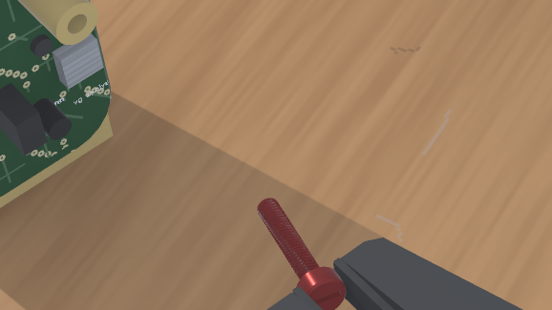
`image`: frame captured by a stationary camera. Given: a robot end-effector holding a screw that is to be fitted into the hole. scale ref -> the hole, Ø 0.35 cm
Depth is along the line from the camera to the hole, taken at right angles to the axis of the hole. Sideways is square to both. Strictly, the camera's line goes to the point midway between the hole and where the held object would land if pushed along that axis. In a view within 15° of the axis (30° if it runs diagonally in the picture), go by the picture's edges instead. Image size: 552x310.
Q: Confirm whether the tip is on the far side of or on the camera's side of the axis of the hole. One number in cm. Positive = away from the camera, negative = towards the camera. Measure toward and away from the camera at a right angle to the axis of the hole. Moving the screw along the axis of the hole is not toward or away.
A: 0.00
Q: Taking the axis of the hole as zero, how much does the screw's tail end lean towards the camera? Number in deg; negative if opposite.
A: 16.6
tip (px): x=267, y=206
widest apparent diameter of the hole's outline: 23 px
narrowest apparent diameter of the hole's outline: 15 px
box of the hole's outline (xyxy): [67, 14, 87, 33]
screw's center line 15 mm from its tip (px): x=313, y=279
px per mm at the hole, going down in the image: 6.7
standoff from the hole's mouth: 4.53 cm
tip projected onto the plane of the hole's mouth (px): x=77, y=24
